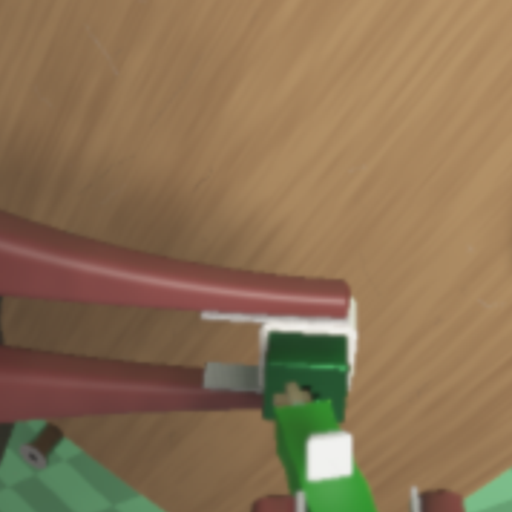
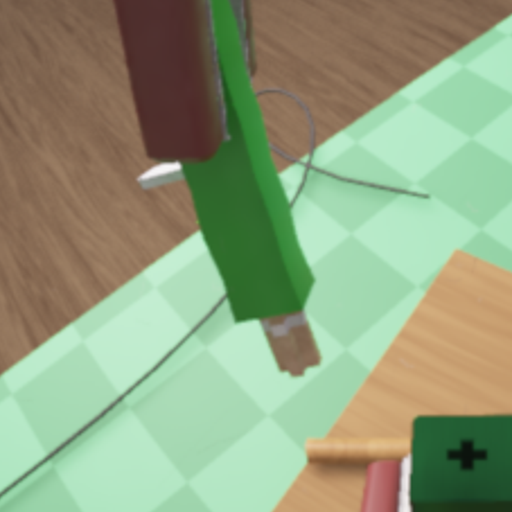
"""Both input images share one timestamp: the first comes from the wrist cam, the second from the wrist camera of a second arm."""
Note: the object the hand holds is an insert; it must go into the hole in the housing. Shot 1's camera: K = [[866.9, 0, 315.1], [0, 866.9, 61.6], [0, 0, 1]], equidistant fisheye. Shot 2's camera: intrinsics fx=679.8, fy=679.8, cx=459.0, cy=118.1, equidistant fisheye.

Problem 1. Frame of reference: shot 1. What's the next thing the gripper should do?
Tilt the insert's tail end 12.7 deg left and 13.7 deg away from the camera, pivoting on its tip. Twist it 3.5 deg clockwise, as seen from its tail end. Shift the insert 2.8 mm right and 23.0 mm away from the camera. Then slide it straight in.
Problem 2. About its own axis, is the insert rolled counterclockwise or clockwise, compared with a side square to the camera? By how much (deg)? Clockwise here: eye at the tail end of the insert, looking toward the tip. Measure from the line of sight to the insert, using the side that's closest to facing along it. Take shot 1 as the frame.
Can't tell exactly from this view: somewhere between 29.0 deg clockwise and 6.0 deg counterclockwise. I'd look again from closer, or from another side.
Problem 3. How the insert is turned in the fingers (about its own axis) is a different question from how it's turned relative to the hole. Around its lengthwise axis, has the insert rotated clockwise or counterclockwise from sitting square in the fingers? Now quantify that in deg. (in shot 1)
0.9 deg clockwise
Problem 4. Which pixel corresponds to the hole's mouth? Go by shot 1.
(305, 396)
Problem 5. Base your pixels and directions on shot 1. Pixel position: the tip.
(291, 396)
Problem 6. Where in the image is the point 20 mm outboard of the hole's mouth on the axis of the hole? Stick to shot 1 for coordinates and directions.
(302, 463)
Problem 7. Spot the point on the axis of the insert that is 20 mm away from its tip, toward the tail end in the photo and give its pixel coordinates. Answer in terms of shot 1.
(314, 457)
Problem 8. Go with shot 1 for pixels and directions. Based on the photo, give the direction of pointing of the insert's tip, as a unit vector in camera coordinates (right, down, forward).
[-0.22, -0.17, 0.96]
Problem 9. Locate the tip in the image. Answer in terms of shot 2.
(301, 366)
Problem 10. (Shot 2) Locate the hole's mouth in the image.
(467, 454)
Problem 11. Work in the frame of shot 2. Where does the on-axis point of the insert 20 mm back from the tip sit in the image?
(253, 236)
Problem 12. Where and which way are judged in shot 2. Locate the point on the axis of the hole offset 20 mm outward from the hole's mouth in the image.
(466, 370)
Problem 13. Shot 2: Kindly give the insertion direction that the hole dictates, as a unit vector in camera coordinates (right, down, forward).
[0.01, 0.92, 0.40]
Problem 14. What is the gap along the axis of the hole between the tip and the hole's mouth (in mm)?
23.4
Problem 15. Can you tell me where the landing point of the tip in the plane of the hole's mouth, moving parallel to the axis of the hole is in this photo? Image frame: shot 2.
(324, 466)
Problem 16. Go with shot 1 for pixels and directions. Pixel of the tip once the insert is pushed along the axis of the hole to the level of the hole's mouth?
(295, 317)
